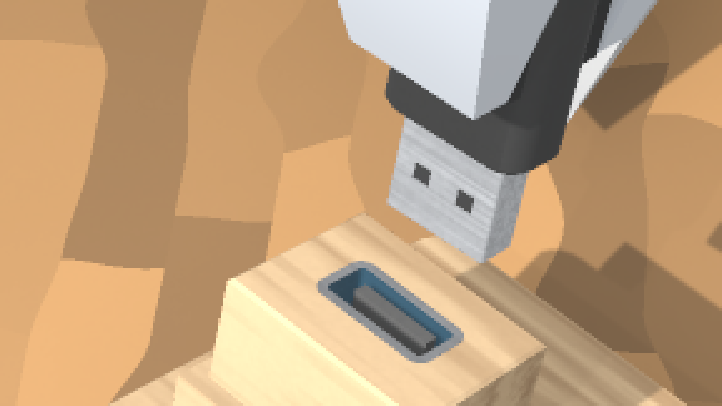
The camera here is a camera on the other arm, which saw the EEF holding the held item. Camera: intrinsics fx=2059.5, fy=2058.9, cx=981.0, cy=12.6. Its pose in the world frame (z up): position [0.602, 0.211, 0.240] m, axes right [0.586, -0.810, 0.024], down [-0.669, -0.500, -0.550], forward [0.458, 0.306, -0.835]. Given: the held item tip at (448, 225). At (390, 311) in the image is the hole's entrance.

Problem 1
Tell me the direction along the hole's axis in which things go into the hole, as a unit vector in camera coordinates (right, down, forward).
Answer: [-0.32, 0.81, 0.48]

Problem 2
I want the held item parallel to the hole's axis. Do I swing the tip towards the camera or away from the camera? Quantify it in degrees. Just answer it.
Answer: Away, 2°

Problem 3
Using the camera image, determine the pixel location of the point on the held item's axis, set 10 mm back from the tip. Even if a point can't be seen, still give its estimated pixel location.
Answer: (467, 142)

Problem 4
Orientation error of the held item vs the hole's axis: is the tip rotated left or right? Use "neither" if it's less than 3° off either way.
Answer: neither

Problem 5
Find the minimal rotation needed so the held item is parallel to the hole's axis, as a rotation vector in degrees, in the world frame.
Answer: [2, -1, -1]

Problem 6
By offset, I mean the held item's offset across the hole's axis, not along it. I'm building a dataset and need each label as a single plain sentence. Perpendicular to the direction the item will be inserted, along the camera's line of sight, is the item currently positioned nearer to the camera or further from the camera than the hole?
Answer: It is positioned further from the camera.

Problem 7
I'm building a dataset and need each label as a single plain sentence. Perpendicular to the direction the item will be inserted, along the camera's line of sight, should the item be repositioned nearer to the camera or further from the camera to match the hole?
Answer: It should be repositioned nearer to the camera.

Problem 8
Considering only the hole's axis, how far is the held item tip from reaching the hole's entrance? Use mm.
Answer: 8.9 mm

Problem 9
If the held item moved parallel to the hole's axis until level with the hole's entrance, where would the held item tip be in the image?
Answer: (430, 294)

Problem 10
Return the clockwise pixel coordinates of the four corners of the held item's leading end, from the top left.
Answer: (385, 204), (416, 187), (511, 247), (480, 266)

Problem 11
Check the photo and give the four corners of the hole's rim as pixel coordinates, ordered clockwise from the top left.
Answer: (325, 286), (363, 266), (455, 335), (418, 357)

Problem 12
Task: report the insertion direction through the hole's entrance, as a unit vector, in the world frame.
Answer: [-0.51, 0.00, -0.86]

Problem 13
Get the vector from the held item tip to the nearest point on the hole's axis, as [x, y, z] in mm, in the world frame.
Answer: [-4.2, 0.6, 2.5]

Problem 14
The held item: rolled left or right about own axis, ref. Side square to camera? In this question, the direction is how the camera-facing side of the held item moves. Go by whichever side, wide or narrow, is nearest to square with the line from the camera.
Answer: Left

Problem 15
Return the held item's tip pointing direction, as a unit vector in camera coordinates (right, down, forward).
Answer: [-0.30, 0.83, 0.46]

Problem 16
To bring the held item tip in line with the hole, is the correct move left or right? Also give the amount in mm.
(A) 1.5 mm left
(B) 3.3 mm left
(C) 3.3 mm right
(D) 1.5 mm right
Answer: B

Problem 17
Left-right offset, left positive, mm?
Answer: -3.3 mm
